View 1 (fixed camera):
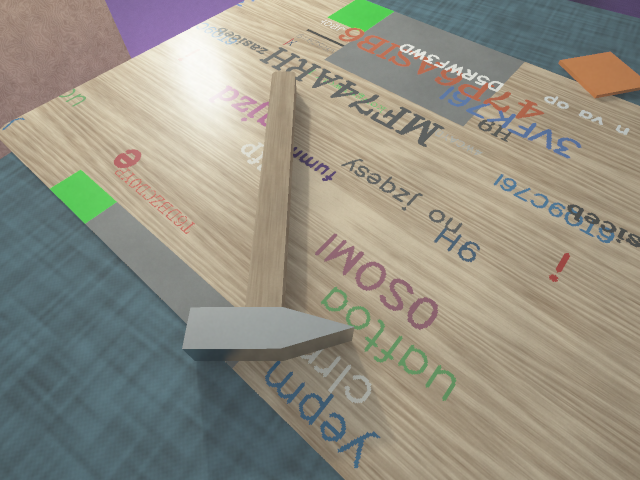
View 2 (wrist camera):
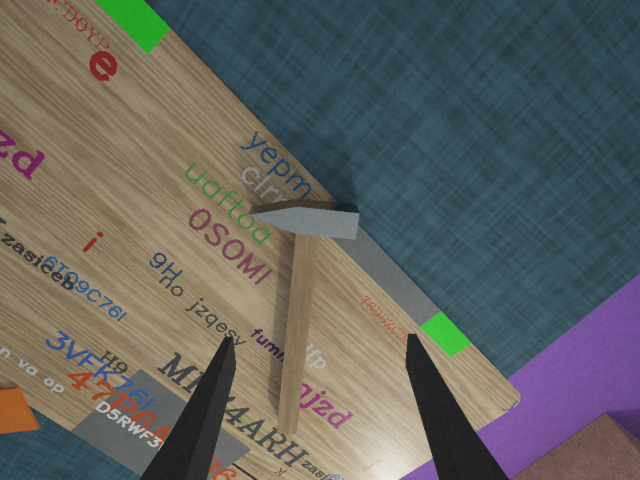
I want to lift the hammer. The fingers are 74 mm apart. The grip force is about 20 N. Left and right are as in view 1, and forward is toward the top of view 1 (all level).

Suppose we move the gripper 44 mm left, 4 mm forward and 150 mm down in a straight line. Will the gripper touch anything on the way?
No
